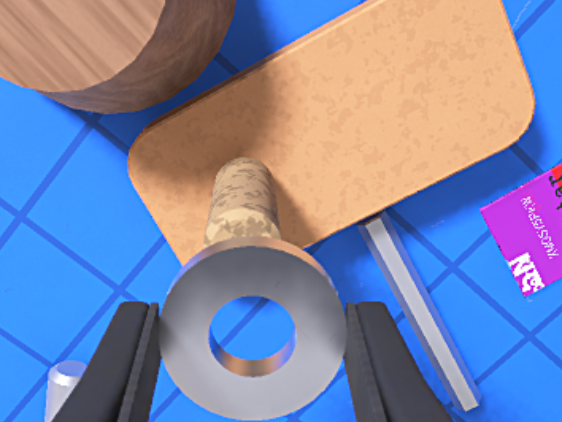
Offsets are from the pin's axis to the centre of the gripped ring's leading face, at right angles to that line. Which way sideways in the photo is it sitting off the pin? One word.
right
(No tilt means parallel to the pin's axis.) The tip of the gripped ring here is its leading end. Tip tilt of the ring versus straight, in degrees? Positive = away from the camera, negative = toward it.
+4°
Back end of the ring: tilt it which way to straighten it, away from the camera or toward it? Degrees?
Away from the camera, 4°
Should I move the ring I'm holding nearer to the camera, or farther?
I should move it nearer.
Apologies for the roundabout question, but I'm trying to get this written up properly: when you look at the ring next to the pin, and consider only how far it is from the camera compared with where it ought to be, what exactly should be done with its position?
Move it closer to the camera
